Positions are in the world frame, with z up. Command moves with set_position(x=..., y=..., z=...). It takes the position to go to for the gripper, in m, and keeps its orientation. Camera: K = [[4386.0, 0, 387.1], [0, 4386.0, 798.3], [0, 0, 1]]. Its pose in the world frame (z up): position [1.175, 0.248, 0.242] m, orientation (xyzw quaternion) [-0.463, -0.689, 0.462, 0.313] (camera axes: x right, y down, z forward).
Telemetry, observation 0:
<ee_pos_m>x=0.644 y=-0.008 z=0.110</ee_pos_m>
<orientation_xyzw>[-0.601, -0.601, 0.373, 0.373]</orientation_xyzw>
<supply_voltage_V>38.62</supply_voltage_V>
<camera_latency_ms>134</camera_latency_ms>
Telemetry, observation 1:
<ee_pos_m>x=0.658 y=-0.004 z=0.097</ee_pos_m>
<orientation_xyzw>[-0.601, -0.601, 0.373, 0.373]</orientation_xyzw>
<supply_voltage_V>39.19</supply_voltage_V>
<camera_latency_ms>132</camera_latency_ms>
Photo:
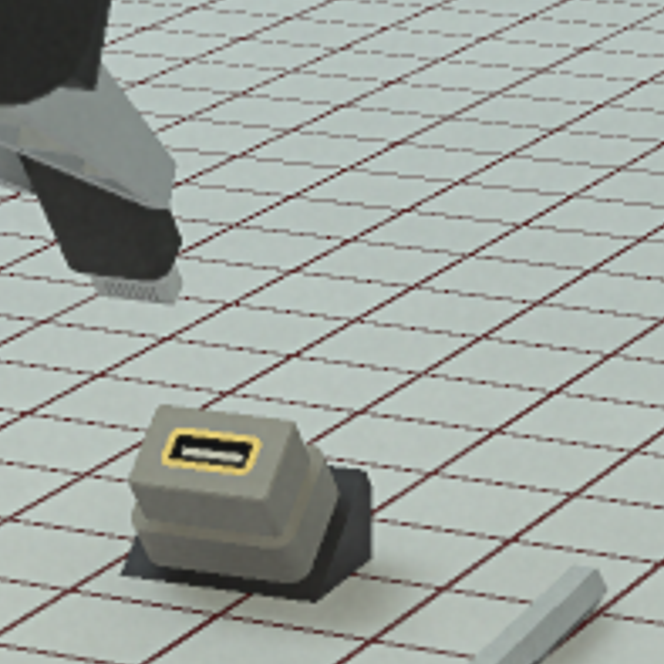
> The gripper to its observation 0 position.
set_position(x=0.644, y=-0.008, z=0.110)
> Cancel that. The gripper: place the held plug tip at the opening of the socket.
set_position(x=0.635, y=-0.004, z=0.067)
